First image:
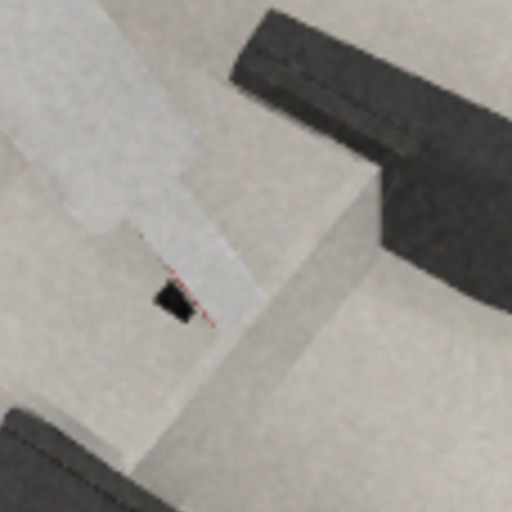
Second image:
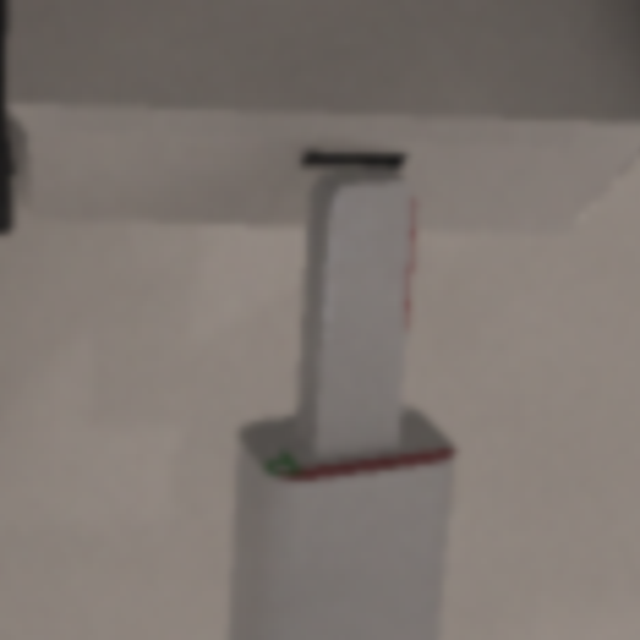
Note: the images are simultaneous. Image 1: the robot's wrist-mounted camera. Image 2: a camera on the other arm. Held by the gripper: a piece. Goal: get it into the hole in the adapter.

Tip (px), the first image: (238,311)
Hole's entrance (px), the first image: (188,288)
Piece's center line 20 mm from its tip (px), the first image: (93,123)
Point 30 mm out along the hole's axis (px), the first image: (158,80)
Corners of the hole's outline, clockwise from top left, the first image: (191,252), (227,274), (185,324), (150,301)
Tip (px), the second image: (364,176)
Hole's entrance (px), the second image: (353,160)
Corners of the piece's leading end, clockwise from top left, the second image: (323,172), (389,165), (405,180), (339,186)
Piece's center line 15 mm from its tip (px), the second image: (345,450)
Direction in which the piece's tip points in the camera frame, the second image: [0.03, -0.91, -0.40]
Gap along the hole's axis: 2 mm
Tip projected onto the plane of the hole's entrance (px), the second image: (365,138)
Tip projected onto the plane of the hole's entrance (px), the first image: (239,322)

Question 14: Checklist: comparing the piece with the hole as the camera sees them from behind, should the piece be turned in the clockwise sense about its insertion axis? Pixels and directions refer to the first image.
No

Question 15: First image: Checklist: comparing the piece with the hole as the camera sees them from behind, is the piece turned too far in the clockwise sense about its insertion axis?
Yes

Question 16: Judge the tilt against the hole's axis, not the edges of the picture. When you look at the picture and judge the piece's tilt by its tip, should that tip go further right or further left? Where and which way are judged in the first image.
The tip should go further left.

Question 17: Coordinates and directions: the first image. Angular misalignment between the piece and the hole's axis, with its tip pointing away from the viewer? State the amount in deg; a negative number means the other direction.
-24

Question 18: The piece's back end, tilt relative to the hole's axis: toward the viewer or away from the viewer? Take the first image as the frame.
Away

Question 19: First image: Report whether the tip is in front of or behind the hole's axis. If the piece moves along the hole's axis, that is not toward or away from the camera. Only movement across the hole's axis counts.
In front

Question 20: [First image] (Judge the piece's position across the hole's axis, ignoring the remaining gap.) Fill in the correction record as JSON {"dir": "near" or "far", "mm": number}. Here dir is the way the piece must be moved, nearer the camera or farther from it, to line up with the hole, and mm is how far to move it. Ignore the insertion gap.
{"dir": "far", "mm": 3}

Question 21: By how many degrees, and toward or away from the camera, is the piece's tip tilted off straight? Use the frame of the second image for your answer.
34 degrees, toward the camera.
